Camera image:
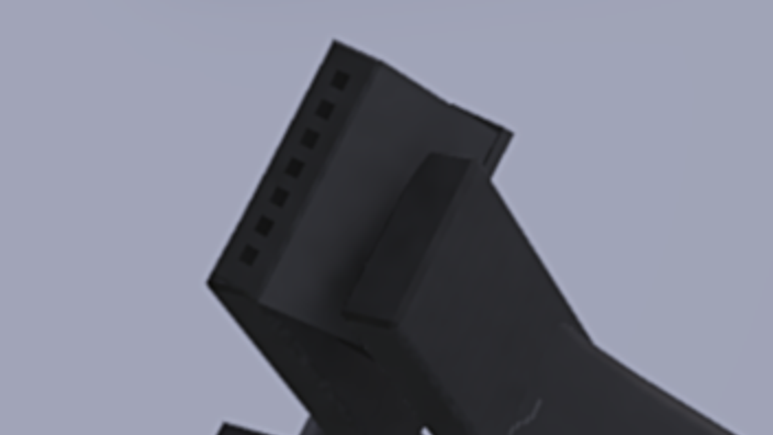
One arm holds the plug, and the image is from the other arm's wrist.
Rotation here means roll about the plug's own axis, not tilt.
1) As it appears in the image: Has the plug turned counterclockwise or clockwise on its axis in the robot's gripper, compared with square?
clockwise
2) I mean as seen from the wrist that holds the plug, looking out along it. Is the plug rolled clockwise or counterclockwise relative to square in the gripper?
counterclockwise
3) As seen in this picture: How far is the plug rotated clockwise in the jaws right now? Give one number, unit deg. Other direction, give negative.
14
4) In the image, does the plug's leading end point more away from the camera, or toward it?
toward
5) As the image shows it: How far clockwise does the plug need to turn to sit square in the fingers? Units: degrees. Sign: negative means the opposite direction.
-14
